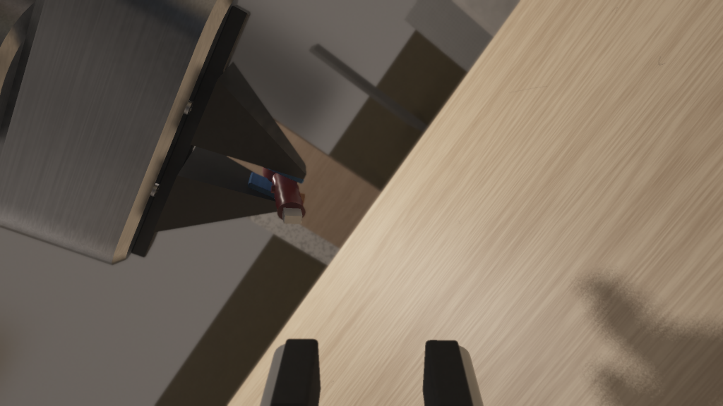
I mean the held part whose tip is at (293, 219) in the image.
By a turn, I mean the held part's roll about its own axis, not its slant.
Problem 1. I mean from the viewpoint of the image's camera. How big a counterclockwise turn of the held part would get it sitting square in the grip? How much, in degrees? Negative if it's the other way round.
-18

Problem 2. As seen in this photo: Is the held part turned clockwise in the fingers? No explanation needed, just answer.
No
